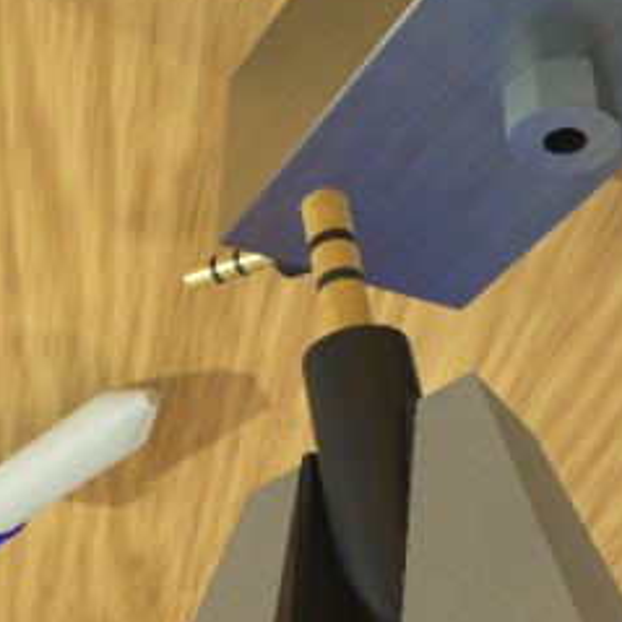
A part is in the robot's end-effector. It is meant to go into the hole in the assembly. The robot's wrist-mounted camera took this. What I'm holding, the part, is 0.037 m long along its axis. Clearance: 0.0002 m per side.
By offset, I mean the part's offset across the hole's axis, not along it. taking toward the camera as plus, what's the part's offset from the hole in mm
+7 mm
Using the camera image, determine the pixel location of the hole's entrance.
(564, 140)
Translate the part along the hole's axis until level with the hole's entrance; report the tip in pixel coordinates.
(324, 101)
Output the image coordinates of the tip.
(322, 198)
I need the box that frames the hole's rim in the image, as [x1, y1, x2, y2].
[542, 127, 587, 154]
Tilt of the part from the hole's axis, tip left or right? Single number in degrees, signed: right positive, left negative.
-10.8
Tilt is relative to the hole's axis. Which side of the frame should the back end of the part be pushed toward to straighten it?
Left
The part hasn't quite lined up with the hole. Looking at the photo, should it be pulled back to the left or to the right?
It should be pulled back to the right.
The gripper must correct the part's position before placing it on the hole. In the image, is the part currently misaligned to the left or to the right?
To the left
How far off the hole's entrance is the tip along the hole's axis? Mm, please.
10 mm
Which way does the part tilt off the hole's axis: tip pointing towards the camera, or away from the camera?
away
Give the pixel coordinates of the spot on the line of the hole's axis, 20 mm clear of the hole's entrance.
(591, 355)
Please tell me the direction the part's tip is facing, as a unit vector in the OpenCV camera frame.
[-0.20, -0.70, 0.69]
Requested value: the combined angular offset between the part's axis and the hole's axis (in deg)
11.1
